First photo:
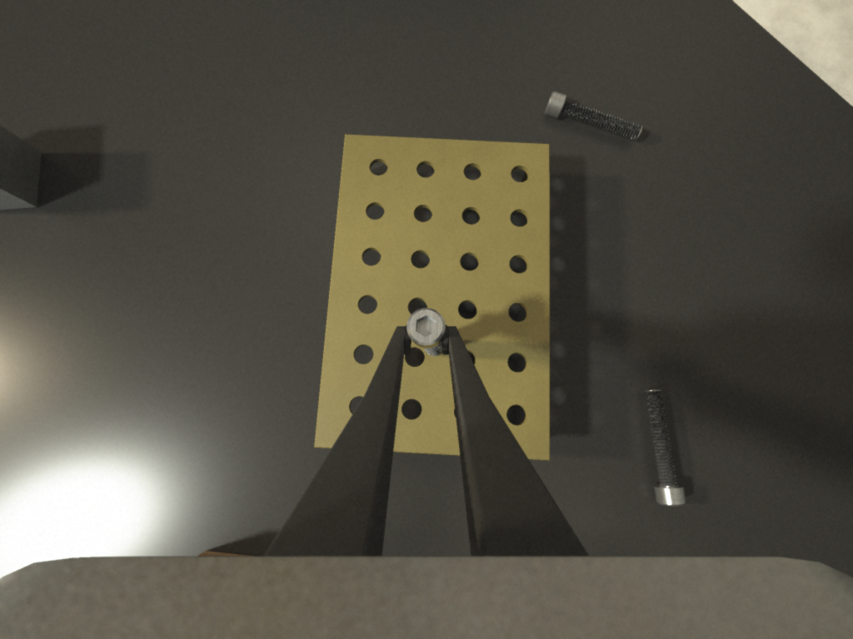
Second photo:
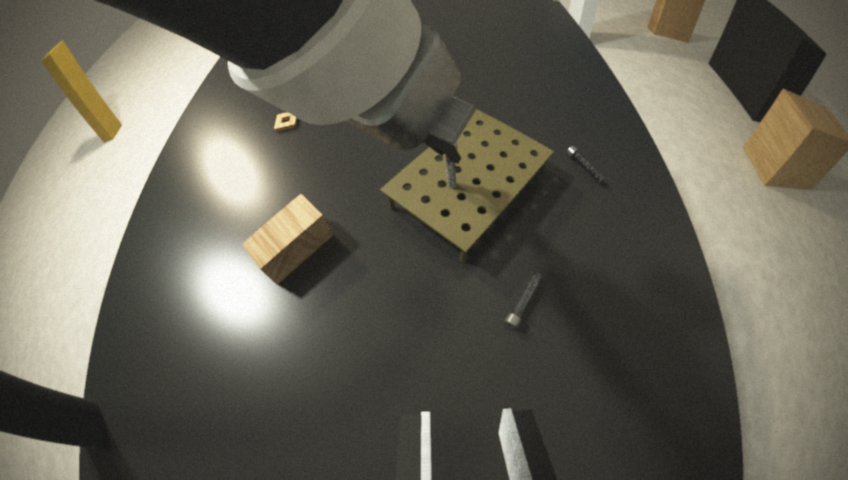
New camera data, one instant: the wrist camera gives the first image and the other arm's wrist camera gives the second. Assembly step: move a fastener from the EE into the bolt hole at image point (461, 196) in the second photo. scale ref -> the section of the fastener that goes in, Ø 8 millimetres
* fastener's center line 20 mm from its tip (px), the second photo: (451, 169)
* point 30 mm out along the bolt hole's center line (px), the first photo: (473, 351)
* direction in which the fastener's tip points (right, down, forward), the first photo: [0.07, 0.19, 0.98]
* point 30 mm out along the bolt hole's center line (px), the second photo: (462, 174)
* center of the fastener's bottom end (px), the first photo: (433, 347)
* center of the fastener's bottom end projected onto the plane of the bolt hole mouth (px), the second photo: (452, 185)
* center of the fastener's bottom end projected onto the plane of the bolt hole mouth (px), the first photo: (433, 347)
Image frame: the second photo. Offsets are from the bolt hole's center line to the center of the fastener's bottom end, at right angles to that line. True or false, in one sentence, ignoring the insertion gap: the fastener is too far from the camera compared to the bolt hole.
True, it is too far from the camera.
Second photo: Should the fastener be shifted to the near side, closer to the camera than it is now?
Yes
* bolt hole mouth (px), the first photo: (466, 359)
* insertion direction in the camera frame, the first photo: [0.00, 0.19, 0.98]
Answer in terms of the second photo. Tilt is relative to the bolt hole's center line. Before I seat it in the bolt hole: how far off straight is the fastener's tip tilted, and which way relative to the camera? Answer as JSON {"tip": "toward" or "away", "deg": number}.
{"tip": "toward", "deg": 2}
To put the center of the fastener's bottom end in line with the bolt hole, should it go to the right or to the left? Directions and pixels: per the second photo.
right
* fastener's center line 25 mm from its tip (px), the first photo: (430, 338)
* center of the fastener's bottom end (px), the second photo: (452, 184)
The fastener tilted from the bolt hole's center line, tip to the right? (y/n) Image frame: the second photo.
yes
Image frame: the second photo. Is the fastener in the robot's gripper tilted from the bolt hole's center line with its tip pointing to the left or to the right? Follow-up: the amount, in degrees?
3° right
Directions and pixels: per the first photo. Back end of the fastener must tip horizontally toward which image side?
Right
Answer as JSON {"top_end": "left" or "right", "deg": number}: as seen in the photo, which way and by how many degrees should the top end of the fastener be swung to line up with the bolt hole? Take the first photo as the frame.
{"top_end": "right", "deg": 4}
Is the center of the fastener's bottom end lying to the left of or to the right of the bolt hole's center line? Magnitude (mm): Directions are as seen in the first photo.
14.0 mm left
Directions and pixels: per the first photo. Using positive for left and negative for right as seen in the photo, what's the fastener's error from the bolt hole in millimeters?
+14.0 mm
